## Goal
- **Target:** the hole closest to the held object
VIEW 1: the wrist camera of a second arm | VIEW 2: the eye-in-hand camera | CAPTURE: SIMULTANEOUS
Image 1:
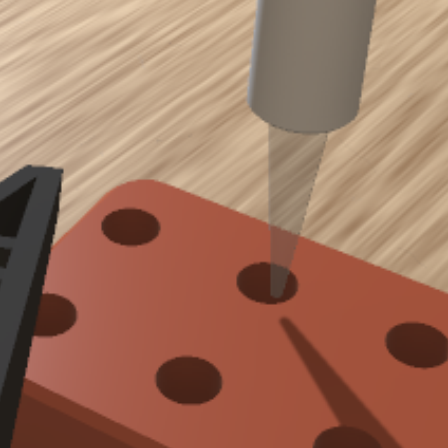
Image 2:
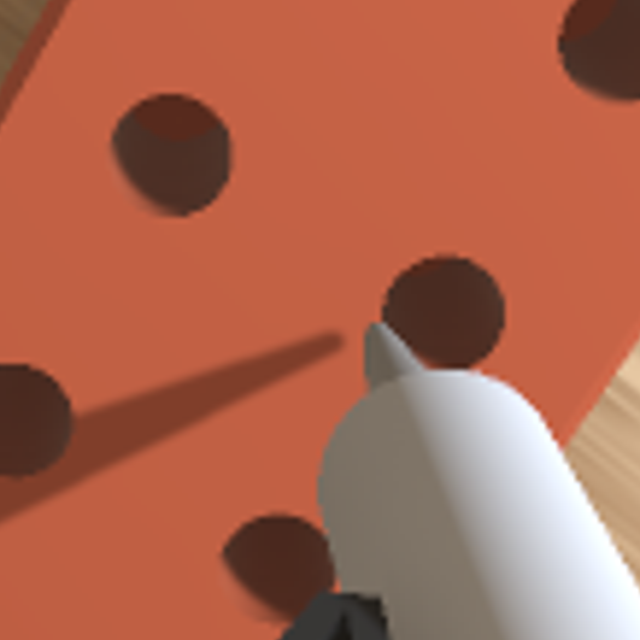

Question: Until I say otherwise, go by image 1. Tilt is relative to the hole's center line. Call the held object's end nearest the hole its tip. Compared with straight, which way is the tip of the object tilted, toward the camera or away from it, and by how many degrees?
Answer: Toward the camera, 3°

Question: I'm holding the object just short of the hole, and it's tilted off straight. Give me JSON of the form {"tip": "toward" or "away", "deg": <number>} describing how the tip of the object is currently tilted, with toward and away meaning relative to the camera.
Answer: {"tip": "toward", "deg": 3}

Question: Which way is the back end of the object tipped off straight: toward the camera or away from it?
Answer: The back end is tipped away from the camera.

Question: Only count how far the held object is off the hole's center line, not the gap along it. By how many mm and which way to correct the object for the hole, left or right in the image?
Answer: 2 mm left

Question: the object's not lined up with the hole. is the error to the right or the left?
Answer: to the right

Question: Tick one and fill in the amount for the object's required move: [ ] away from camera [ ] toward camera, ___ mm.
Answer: Away from camera, 6 mm

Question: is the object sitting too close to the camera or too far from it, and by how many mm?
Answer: too close to the camera, 6 mm
